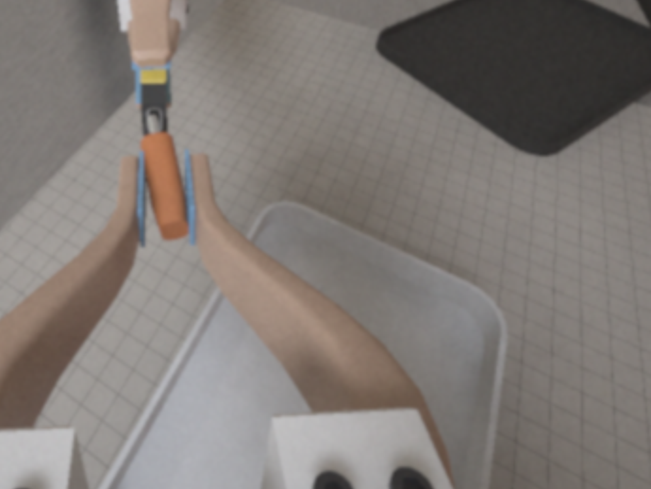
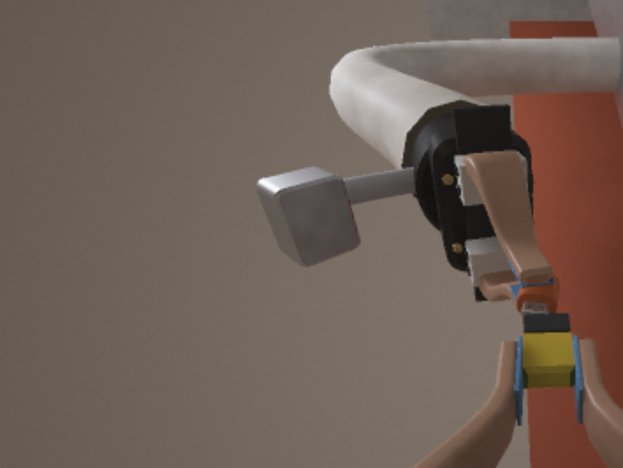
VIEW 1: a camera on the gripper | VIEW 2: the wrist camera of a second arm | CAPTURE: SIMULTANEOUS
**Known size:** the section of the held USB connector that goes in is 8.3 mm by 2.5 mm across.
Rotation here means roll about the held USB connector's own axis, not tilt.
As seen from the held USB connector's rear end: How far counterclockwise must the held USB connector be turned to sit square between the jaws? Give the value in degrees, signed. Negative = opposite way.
-5.5
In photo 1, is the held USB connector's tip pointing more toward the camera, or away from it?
away
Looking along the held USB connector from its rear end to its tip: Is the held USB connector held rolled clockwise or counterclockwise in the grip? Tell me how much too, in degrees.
5.5° counterclockwise
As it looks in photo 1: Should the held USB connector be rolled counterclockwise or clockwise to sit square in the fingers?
clockwise
